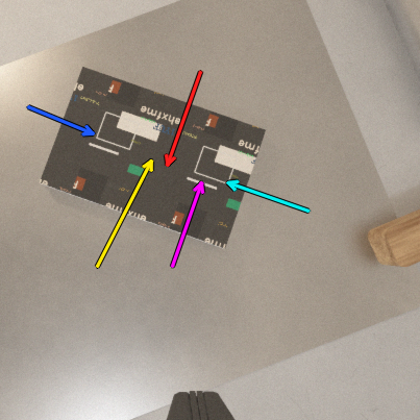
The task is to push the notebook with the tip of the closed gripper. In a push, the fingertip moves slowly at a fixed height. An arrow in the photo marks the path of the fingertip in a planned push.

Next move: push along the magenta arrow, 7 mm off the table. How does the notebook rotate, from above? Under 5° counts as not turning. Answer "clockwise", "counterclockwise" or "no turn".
counterclockwise

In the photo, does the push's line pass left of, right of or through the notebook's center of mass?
Right of it

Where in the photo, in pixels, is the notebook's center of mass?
[153, 158]

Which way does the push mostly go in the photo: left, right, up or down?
up
